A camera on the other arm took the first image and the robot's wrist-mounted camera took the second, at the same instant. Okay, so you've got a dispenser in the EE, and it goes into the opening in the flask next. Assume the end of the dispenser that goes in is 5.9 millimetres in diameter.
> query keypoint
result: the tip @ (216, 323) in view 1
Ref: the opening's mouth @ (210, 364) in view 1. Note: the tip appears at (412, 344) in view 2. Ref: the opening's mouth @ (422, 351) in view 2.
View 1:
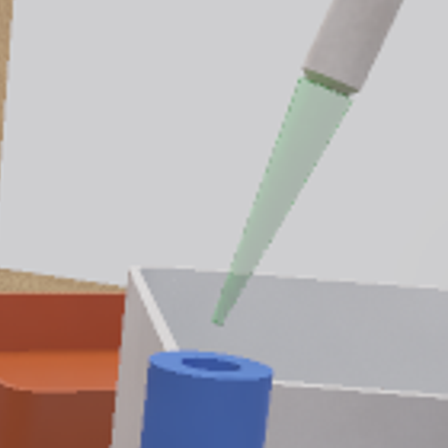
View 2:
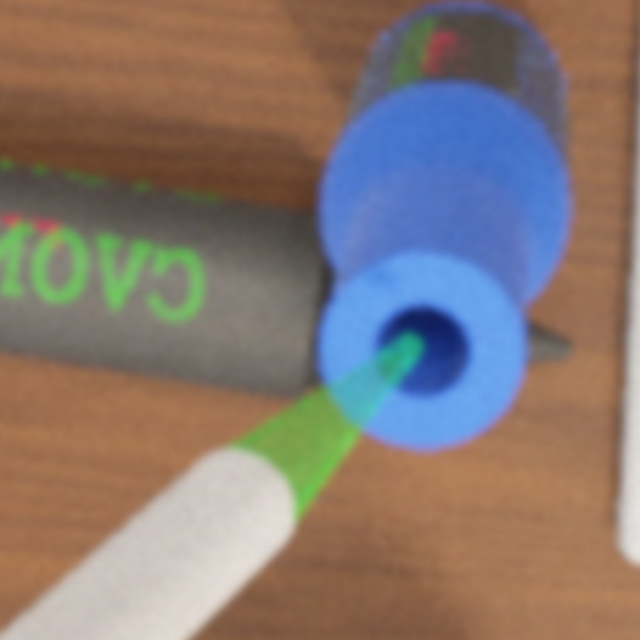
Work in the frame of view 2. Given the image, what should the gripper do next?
Tilt the dispenser's back end 17° right and 8° toward the camera, pivoting on its tip. Move the dispenser 0.7 mm right and 1.7 mm away from the camera. Then slide it straight in.
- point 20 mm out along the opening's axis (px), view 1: (231, 181)
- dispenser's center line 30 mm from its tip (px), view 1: (340, 59)
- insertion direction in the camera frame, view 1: [-0.07, 0.98, 0.20]
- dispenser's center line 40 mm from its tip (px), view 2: (147, 589)
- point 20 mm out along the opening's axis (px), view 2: (408, 439)
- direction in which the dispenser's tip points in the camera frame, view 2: [0.31, -0.32, 0.89]
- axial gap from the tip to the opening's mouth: 4.9 mm
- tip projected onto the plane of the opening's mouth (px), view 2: (416, 324)
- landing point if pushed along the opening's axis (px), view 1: (211, 368)
